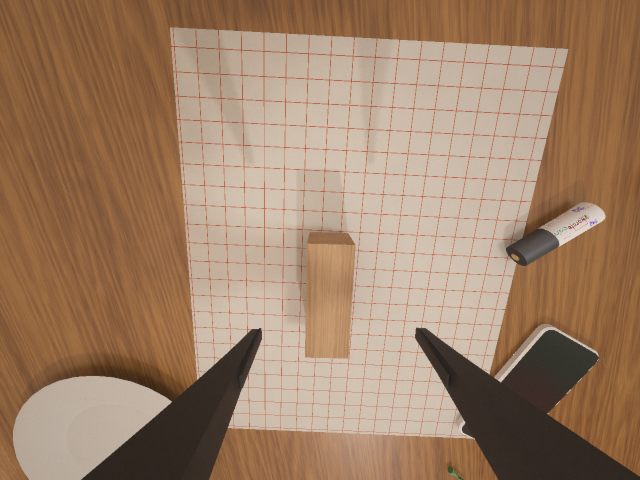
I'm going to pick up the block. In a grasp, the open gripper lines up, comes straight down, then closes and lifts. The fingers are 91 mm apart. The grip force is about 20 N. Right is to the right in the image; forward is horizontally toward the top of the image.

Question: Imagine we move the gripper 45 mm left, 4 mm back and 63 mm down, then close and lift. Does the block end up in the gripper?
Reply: No
